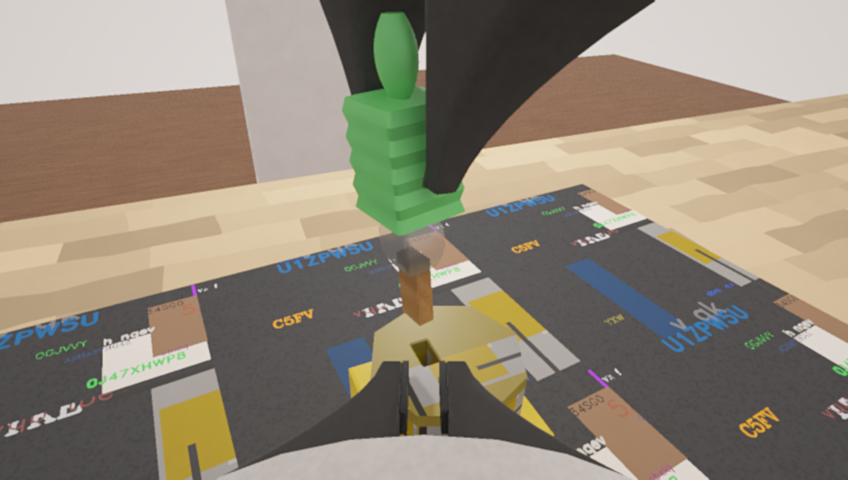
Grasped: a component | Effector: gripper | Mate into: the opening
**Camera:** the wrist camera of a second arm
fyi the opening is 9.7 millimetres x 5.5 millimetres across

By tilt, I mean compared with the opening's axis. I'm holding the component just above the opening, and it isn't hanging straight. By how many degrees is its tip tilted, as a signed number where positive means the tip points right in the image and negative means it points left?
5°
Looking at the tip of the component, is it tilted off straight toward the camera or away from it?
Toward
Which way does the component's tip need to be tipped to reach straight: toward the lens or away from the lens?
Away from the lens, by 3°.
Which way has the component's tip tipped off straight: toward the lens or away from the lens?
Toward the lens, by 3°.
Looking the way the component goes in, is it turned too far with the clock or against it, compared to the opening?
Against it
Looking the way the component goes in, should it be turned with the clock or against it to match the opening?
With it
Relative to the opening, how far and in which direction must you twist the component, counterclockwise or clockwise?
Twist it 11° clockwise.
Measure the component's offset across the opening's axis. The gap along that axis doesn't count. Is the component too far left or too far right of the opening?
left
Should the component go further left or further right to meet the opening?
right
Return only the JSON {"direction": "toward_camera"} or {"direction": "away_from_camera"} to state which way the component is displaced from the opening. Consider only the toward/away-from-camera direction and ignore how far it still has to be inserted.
{"direction": "away_from_camera"}
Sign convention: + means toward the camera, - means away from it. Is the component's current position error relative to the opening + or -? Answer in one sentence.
The error is -.
